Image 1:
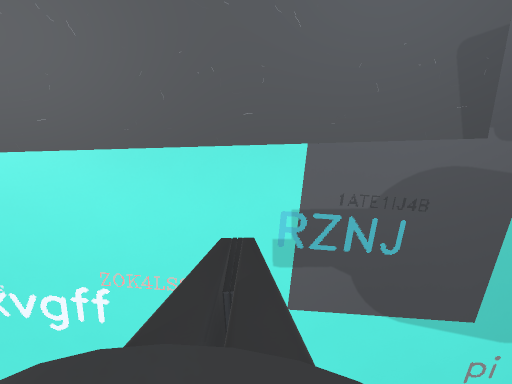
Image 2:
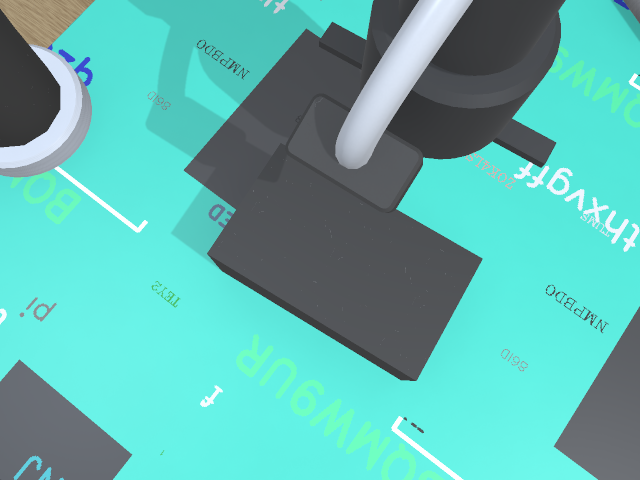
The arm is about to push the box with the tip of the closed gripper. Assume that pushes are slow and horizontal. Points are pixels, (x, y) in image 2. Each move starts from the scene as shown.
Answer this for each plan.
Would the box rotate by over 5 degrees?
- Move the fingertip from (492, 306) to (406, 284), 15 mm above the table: No.
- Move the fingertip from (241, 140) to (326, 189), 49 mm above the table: Yes.
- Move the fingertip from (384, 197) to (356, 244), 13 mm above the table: No.
